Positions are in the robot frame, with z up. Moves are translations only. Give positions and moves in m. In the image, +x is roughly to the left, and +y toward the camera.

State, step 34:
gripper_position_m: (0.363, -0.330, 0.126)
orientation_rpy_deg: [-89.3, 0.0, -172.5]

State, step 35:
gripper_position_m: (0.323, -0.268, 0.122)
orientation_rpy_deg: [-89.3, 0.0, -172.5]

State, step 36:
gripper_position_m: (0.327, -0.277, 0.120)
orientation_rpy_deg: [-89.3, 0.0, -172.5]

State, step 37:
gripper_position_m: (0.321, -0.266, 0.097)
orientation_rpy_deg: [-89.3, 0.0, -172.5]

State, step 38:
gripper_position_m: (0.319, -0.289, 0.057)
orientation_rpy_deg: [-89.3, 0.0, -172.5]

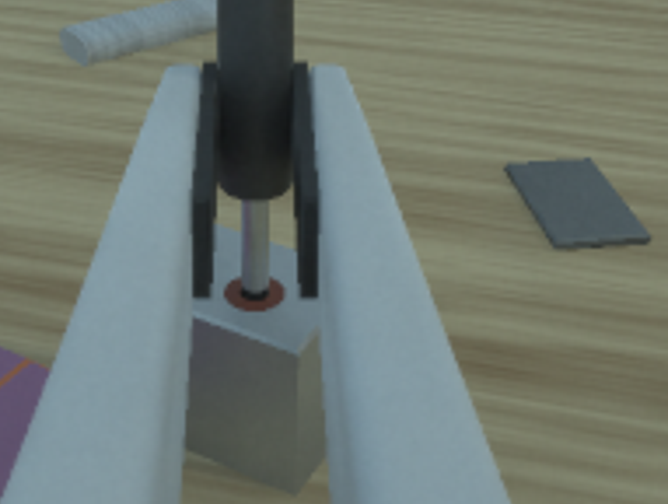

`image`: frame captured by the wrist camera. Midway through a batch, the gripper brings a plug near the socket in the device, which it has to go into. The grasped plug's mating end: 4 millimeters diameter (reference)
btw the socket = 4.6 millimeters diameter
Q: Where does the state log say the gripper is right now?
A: (0.319, -0.289, 0.057)
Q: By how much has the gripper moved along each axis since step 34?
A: (-0.044, 0.041, -0.069)
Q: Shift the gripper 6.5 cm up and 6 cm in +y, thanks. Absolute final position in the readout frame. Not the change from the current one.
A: (0.319, -0.229, 0.122)
